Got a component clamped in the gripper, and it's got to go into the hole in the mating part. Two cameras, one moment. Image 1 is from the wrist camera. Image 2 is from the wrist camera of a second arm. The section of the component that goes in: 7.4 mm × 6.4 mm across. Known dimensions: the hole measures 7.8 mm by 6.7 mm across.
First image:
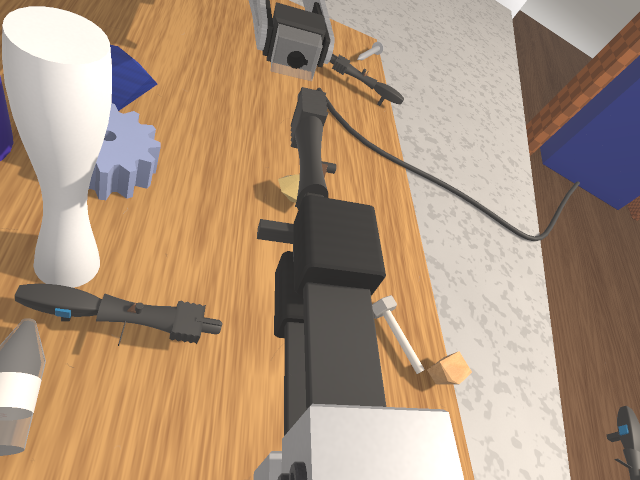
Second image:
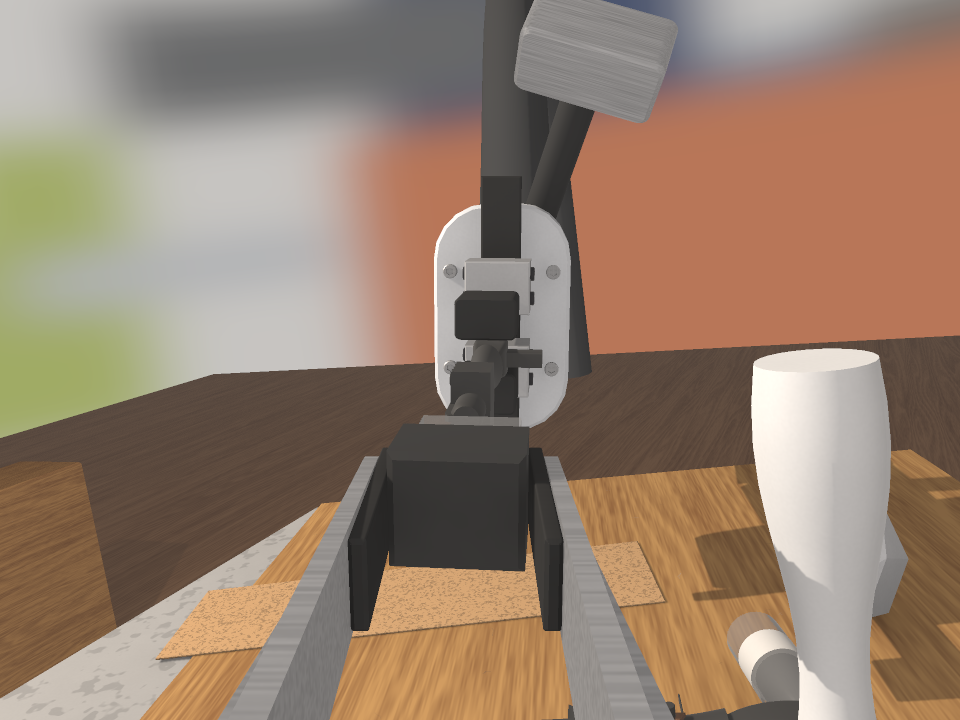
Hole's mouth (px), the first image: [296, 60]
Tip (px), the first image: [307, 95]
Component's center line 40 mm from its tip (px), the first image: [311, 178]
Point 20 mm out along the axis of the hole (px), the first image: [297, 90]
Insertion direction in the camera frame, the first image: [-0.05, -0.77, 0.63]
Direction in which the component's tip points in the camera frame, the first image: [-0.05, -0.78, 0.62]
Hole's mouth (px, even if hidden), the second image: [472, 456]
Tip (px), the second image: [466, 419]
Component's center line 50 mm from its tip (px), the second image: [487, 366]
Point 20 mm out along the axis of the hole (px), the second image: [483, 421]
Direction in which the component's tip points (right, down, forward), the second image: [-0.09, 0.19, -0.98]
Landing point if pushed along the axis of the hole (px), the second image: [452, 455]
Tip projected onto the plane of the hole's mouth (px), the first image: [305, 62]
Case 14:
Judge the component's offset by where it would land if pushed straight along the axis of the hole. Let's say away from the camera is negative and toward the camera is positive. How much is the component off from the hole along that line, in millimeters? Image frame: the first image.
-1.0 mm
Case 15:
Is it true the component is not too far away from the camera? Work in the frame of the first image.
No
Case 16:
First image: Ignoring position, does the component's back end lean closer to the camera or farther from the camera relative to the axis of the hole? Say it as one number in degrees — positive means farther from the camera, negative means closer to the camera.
+1
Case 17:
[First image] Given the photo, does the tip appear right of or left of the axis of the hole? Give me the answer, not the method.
Right
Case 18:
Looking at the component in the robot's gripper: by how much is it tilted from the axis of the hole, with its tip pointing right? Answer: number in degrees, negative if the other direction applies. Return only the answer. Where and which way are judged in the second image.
0
